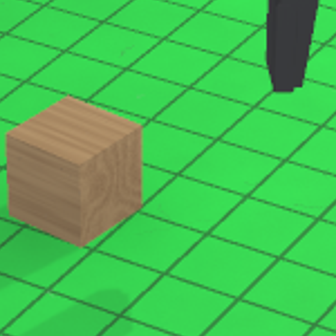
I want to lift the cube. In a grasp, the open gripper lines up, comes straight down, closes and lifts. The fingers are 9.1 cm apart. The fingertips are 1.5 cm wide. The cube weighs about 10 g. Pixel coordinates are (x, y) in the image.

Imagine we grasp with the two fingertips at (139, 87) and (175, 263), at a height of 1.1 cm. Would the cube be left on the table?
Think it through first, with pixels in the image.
Way in: clear.
The fingers overlap it by 1.5 cm from their tips.
They meet a corner or a slope.
That's too steep for friction to hold.
Answer: Yes.
